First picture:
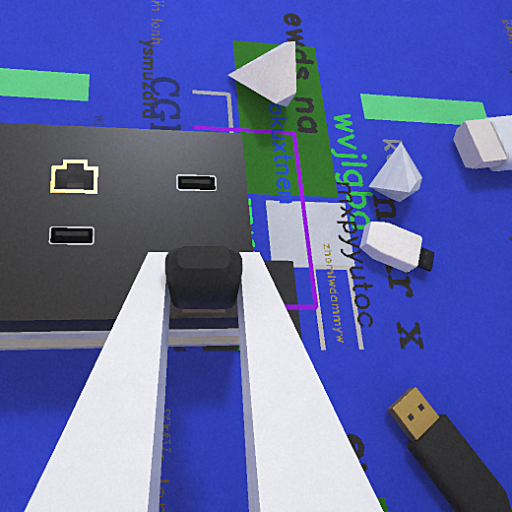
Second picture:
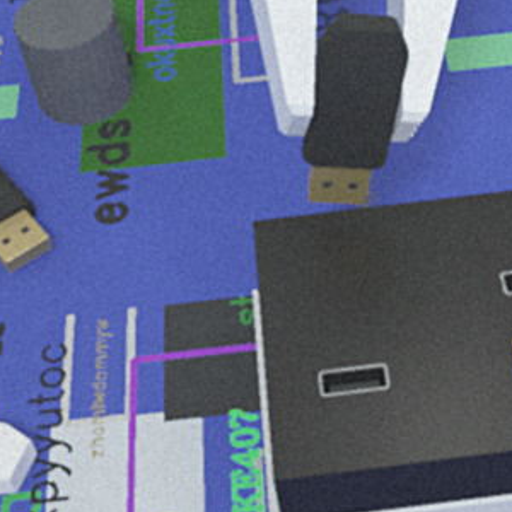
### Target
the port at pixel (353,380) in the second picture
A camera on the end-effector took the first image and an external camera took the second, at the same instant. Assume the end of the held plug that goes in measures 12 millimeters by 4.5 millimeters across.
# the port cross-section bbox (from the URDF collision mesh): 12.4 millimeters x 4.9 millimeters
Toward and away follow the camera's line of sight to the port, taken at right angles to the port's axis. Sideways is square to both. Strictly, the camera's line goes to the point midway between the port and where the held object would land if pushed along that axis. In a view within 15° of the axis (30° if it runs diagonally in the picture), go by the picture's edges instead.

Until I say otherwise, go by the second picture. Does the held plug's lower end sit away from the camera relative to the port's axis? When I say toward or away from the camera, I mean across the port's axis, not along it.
Yes
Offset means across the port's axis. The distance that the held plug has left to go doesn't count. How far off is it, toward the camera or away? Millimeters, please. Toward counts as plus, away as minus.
-41.2 mm
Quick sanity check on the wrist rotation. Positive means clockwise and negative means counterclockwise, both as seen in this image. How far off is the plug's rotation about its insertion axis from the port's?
3°
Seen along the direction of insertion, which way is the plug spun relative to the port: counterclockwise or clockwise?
It's spun clockwise.
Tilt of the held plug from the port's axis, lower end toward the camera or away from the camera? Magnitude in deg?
Toward, 1 degree
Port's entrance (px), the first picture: x=196, y=182
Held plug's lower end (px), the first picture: x=203, y=304
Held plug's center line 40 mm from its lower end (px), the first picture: x=203, y=265
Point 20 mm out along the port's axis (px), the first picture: x=208, y=155
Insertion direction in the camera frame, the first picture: [-0.18, 0.45, 0.88]
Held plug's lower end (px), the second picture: x=336, y=196
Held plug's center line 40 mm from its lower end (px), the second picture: x=363, y=49
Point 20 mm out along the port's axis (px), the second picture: x=348, y=317
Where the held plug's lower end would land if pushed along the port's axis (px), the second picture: x=338, y=218
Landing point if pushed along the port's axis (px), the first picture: x=199, y=310
